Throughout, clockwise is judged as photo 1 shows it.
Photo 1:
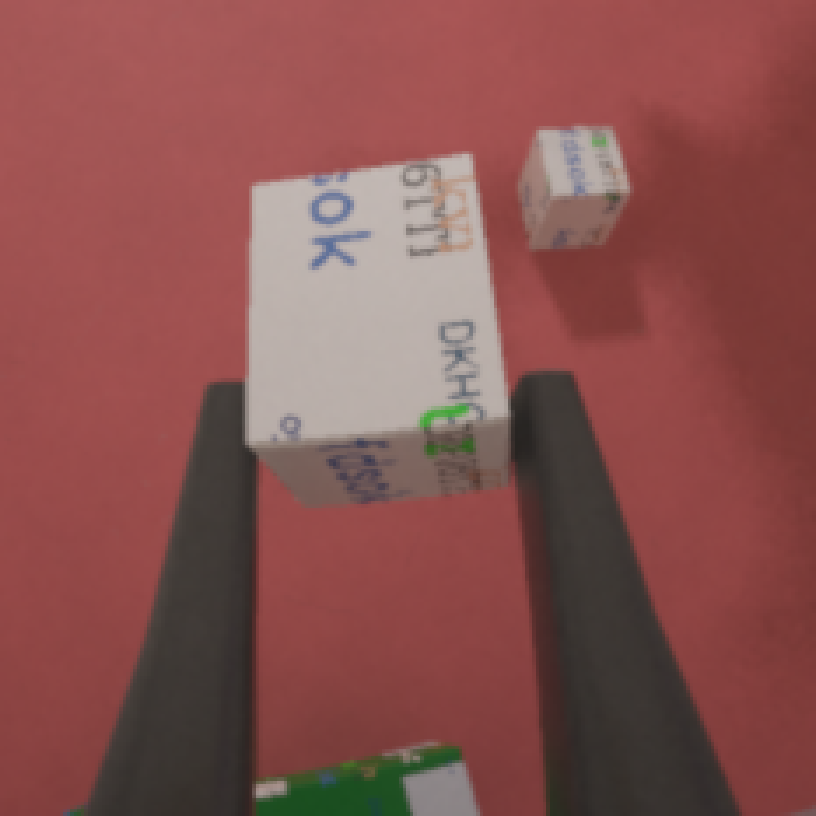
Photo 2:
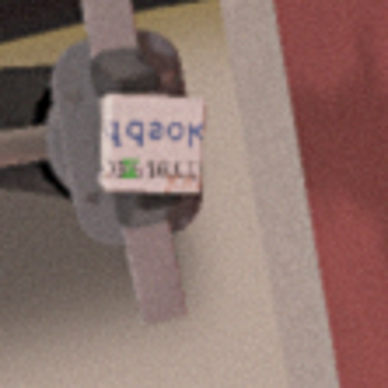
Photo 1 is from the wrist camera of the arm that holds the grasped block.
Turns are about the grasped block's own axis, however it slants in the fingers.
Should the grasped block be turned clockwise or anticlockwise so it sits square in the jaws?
Clockwise
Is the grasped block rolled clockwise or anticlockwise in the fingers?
Anticlockwise
